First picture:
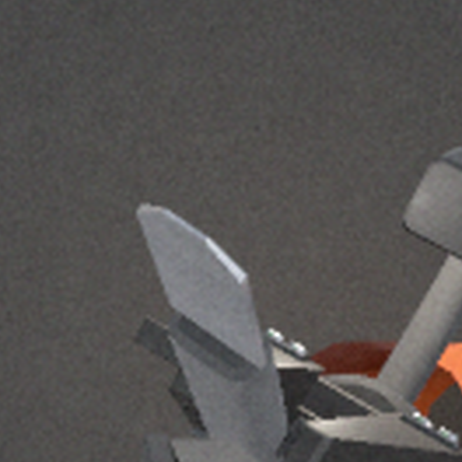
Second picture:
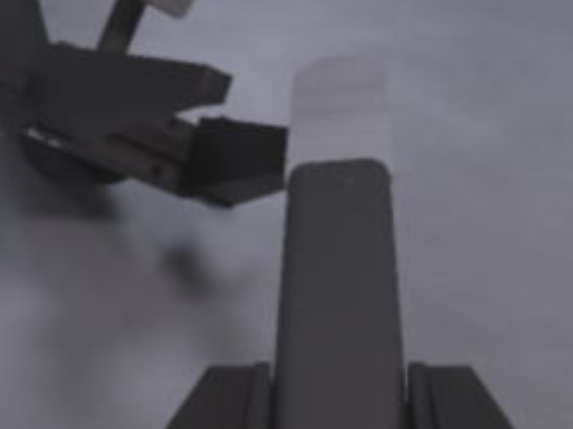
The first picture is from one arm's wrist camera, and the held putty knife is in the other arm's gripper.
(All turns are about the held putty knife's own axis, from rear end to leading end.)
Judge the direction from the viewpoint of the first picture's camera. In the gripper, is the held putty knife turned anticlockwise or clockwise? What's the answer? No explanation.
Clockwise
